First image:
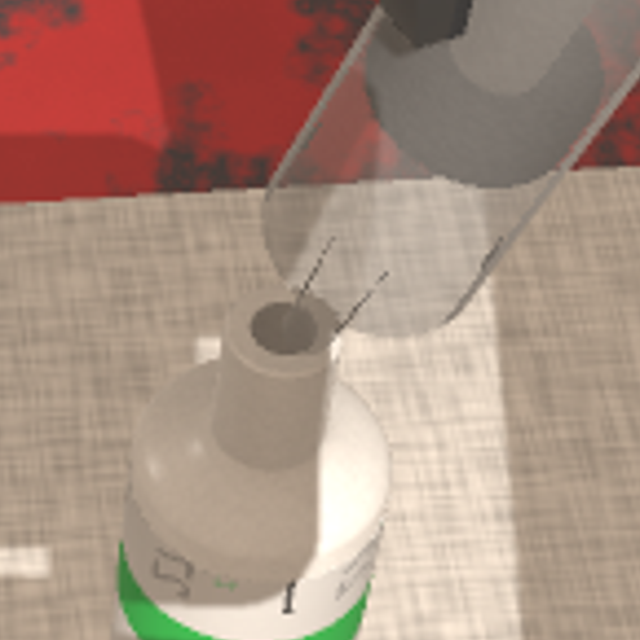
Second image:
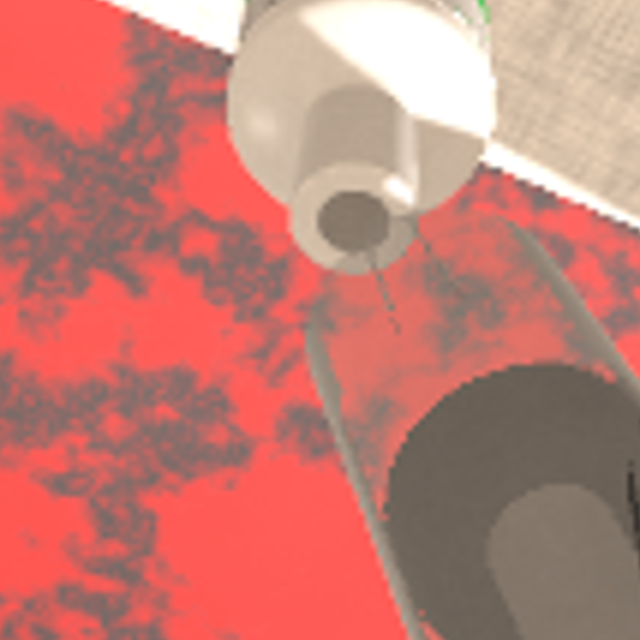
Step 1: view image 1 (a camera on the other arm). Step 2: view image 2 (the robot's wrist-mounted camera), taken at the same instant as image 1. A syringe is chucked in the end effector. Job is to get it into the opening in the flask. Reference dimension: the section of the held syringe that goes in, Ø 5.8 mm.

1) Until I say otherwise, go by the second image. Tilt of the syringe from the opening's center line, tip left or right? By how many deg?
13 degrees left
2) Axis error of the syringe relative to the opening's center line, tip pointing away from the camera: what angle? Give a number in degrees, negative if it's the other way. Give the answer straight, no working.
8
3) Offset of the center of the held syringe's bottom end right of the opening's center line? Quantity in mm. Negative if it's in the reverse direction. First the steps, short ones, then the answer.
Tip at (390, 239), opening at (354, 222)
Gap along the axis ≈ 2.8 mm
Pushed straight in, it lands at (390, 222)
Its miss has a component of 36.7 px right
Scale that way ≈ 11.71 px/mm
Offset = 36.7 / 11.71 = 3.1 mm
So: 3.1
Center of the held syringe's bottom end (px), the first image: (306, 333)
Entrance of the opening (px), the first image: (284, 328)
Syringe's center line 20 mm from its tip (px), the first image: (384, 219)
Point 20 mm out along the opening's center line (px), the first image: (307, 187)
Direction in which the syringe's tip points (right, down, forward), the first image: [-0.24, 0.49, 0.84]
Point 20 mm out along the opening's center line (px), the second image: (345, 358)
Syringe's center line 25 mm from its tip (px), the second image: (465, 380)
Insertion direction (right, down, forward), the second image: [-0.04, -0.52, 0.86]
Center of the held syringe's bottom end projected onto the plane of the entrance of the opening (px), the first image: (303, 351)
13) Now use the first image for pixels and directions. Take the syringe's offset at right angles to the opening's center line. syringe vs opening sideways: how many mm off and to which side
2.1 mm, right
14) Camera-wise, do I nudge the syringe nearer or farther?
farther
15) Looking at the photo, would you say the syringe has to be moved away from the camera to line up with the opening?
Yes
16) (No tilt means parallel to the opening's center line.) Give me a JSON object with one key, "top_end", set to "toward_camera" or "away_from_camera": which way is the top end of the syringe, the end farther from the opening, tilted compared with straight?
{"top_end": "toward_camera"}
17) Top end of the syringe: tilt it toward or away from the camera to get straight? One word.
away
